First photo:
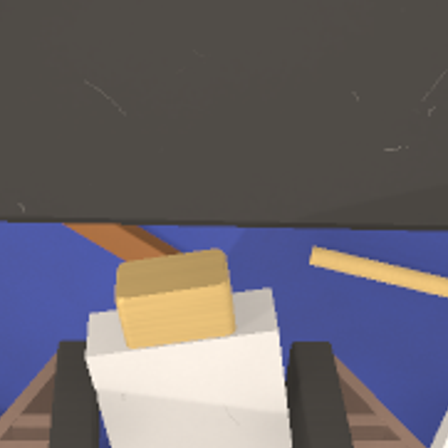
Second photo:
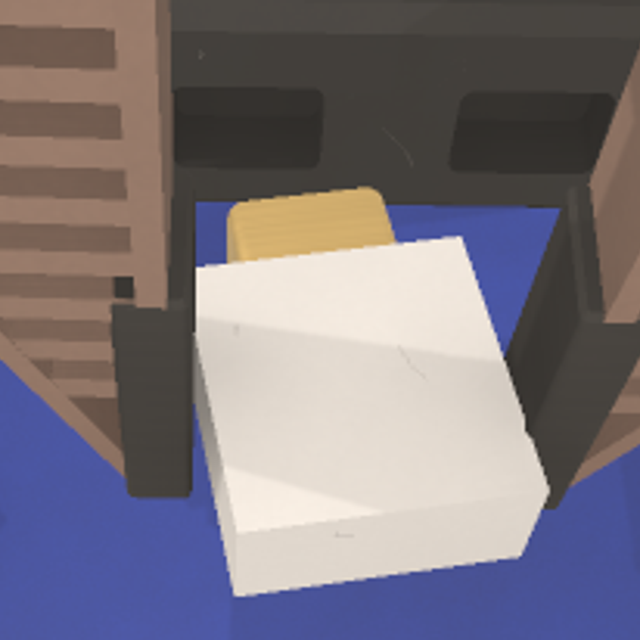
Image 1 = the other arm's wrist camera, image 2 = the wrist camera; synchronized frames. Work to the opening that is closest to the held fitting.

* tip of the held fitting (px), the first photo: (170, 273)
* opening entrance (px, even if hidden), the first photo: (128, 180)
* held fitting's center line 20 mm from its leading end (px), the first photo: (193, 388)
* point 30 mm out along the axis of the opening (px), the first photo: (129, 372)
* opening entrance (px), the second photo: (247, 129)
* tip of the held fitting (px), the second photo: (301, 231)
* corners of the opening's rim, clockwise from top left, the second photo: (170, 86), (326, 88), (319, 170), (173, 167)
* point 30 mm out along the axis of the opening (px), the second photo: (243, 360)
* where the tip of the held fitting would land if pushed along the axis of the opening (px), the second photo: (300, 134)
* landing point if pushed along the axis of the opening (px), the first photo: (173, 180)

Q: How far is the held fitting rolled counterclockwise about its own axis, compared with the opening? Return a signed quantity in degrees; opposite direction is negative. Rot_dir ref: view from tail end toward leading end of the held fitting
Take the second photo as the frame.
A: -1

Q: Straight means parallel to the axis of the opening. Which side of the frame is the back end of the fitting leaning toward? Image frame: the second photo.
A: Right

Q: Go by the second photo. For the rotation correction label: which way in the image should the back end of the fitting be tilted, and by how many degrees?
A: Left, 11°

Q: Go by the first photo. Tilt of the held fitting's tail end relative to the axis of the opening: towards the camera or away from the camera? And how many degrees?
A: 0 degrees

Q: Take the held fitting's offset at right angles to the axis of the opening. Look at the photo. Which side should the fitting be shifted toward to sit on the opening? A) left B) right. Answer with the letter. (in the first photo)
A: A

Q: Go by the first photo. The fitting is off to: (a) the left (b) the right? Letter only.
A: b
